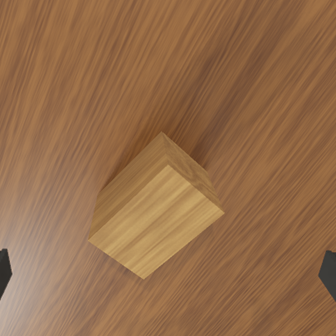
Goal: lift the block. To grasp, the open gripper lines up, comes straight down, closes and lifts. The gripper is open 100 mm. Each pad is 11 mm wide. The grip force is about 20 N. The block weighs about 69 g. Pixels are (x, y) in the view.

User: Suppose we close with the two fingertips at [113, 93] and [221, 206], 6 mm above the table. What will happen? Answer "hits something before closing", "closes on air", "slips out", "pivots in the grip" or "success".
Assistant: success
